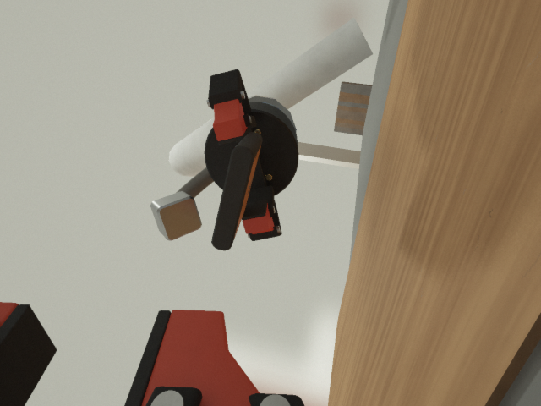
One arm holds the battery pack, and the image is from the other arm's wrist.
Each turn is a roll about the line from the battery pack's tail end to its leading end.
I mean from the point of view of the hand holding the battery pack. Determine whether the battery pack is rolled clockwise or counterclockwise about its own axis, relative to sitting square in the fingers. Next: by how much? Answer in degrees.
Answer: counterclockwise, 28°
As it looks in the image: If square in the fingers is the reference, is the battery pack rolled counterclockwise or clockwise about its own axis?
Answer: clockwise
